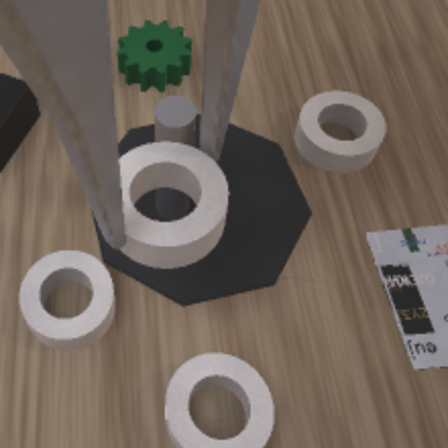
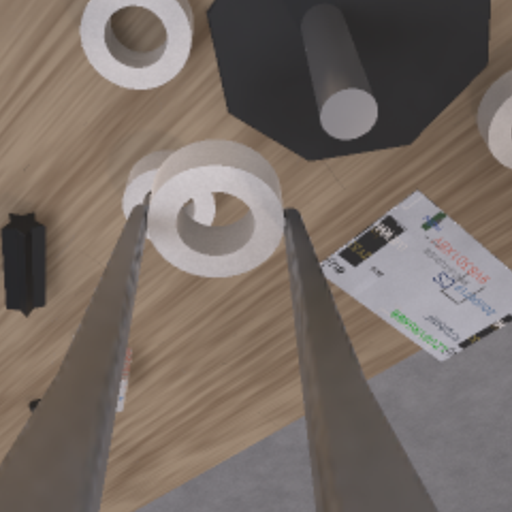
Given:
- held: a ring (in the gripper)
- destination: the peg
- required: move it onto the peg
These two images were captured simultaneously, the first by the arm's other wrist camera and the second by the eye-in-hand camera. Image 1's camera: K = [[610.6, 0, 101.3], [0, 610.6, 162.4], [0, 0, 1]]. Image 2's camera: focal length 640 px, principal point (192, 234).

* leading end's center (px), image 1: (165, 215)
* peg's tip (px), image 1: (175, 111)
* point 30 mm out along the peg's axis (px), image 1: (177, 46)
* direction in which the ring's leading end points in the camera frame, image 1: [0.09, 0.59, 0.80]
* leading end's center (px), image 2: (216, 196)
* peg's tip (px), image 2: (348, 114)
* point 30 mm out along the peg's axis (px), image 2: (368, 181)
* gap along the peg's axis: 0.6 mm
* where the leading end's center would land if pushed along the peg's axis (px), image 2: (216, 195)
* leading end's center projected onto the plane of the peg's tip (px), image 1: (165, 216)

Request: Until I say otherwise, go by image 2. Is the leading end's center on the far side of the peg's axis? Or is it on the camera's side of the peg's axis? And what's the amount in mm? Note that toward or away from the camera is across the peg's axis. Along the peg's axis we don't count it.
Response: far side, 19.5 mm

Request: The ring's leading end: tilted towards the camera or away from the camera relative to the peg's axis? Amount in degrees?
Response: away, 1°

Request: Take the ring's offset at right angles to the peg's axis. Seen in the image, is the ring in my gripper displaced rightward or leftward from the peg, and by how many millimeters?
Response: Leftward, 35.8 mm

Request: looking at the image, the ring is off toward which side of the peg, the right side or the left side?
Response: the left side
